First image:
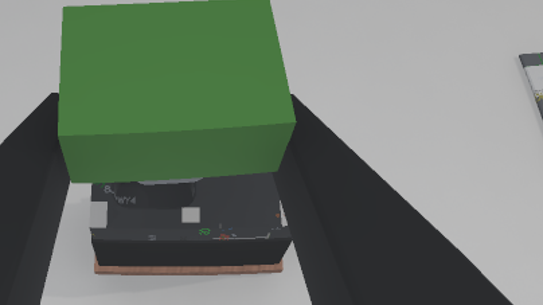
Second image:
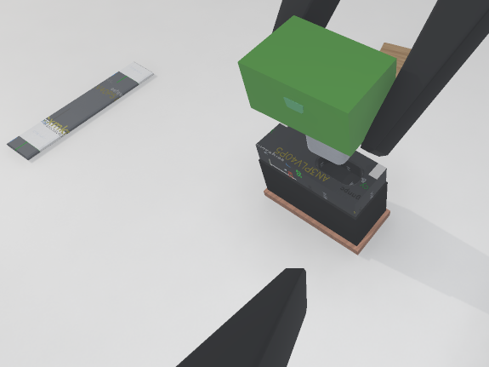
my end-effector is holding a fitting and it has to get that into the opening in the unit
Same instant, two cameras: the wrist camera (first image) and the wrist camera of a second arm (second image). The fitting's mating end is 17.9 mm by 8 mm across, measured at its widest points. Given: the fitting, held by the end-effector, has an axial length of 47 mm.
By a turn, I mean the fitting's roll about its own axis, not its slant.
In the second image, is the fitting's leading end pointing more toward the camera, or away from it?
away
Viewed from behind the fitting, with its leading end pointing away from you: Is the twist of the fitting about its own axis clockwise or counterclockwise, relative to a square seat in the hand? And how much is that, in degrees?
counterclockwise, 4 degrees
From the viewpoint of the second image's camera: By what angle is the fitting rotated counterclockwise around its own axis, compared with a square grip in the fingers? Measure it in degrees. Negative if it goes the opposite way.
4
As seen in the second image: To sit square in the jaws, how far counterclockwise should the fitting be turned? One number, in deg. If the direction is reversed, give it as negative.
-4
